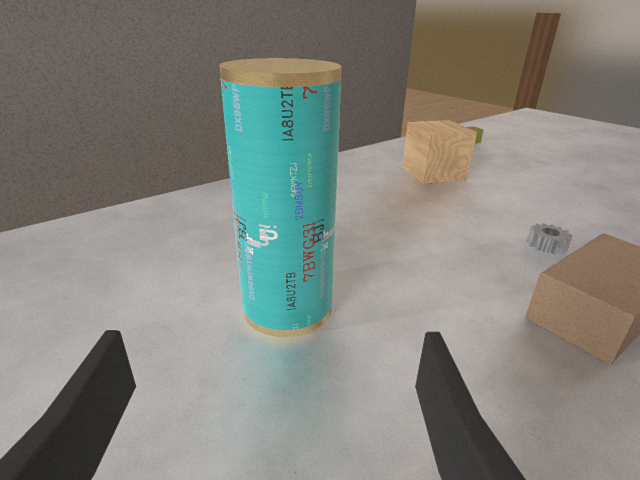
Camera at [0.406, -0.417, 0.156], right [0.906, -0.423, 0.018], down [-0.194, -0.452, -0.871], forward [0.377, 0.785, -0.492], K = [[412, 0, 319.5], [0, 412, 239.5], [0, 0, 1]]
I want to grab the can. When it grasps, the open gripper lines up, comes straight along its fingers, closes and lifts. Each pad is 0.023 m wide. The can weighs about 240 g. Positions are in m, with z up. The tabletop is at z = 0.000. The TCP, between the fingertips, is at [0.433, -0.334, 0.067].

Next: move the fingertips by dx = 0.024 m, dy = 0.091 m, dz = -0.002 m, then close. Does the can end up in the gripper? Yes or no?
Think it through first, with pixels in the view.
Open fingertips: [172, 221] and [345, 223]
Their height above the table: 0.065 m
Way in: clear.
The fingers overlap it by 0.010 m from their tips.
They only catch its edge, so the first finger pushes it aside.
Answer: No

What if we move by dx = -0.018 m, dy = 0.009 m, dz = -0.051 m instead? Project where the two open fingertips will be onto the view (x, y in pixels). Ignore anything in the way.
[101, 464] and [341, 463]

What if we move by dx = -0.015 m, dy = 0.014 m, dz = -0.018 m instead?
[88, 384] and [349, 385]

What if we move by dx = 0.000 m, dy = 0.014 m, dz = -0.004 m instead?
[128, 339] and [391, 340]

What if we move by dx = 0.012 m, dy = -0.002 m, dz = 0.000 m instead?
[172, 353] and [456, 354]

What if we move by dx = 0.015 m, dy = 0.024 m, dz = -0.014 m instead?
[176, 331] and [407, 332]

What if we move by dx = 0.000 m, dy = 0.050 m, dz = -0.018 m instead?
[130, 307] and [338, 308]
